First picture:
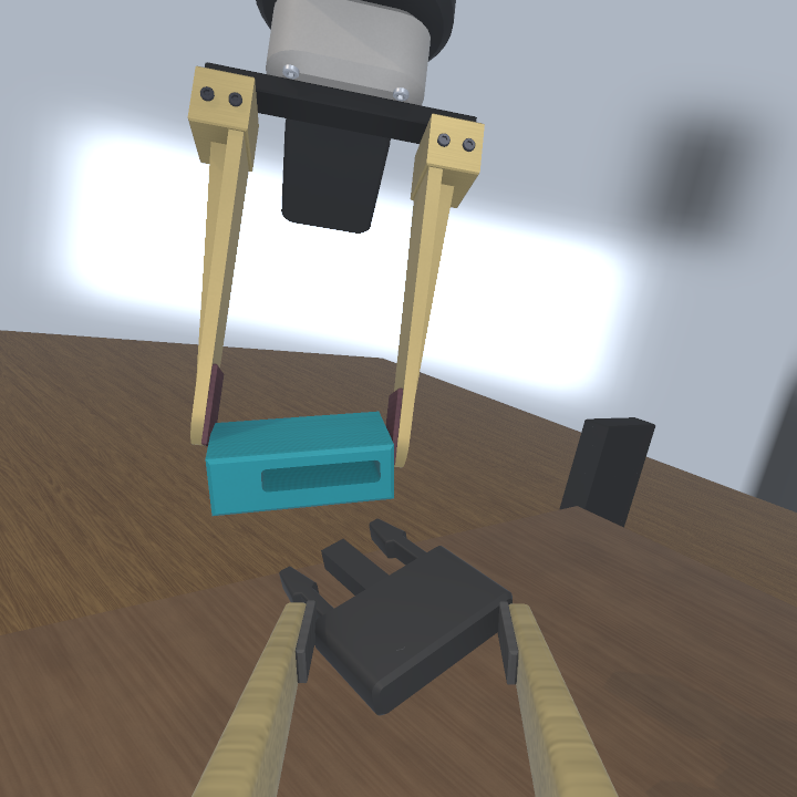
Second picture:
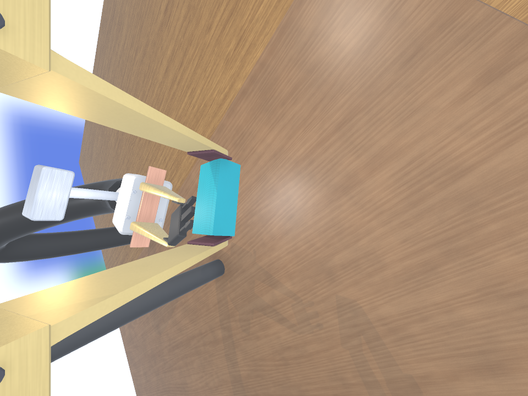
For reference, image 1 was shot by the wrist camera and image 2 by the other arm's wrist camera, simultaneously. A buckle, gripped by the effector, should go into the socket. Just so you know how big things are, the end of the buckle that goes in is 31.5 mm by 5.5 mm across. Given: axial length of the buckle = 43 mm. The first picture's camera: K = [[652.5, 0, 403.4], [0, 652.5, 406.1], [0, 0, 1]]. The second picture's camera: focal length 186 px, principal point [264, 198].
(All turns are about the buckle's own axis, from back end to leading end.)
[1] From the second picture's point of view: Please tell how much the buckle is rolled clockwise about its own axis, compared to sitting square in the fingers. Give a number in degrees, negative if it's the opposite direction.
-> 9

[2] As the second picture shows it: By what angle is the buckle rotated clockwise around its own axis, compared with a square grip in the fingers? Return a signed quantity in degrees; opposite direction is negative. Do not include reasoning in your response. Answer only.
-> 9

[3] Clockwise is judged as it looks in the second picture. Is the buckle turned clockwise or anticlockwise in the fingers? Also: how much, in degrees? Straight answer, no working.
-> Clockwise, 9°

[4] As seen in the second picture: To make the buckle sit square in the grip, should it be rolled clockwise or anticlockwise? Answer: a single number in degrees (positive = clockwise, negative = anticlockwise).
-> -9

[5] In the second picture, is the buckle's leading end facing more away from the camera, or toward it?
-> Toward
